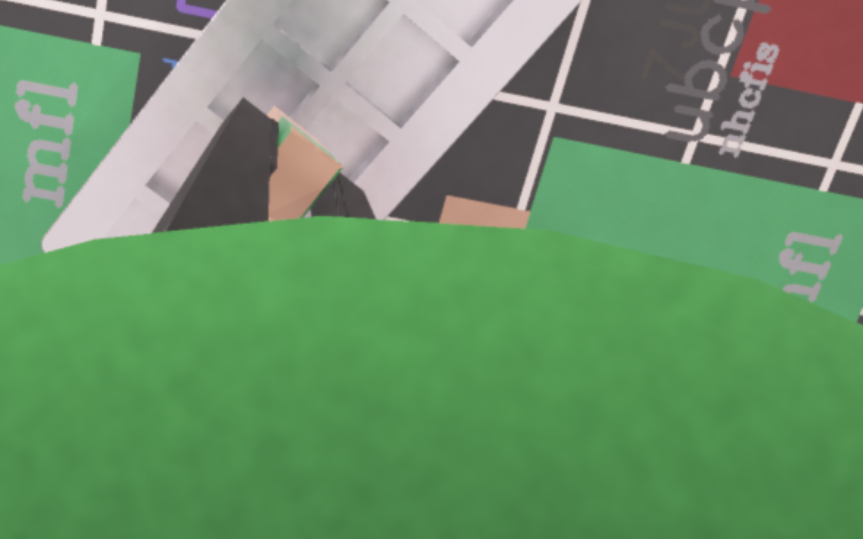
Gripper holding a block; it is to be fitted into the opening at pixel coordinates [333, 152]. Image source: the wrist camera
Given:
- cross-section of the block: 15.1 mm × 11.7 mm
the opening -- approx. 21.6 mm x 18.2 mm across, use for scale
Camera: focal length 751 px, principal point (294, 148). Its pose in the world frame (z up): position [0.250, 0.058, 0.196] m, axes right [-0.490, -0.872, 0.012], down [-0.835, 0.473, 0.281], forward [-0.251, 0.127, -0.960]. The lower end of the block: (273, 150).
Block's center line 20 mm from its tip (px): (282, 168)
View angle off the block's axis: 11°
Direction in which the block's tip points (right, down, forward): [-0.11, -0.16, 0.98]
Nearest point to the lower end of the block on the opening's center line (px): (341, 189)
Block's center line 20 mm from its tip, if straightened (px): (271, 181)
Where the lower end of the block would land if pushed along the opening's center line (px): (275, 118)
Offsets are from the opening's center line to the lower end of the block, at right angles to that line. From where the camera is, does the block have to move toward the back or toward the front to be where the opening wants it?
back
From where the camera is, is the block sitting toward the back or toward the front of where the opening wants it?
front
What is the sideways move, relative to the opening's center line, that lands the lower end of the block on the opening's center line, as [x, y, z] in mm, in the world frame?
[-14.7, -8.5, 0.0]
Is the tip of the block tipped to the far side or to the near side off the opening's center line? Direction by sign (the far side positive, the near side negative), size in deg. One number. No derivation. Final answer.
6
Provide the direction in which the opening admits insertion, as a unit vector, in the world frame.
[0.00, 0.00, -1.00]
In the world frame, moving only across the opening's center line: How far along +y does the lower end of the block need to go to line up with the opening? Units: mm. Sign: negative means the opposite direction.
-8.5
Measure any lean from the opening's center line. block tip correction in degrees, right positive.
7
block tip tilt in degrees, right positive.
-7
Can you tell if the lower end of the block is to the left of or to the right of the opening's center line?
Left
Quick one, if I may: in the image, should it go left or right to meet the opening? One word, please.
right
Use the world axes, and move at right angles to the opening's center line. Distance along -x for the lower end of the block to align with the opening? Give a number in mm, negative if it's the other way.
14.7
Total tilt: 9°
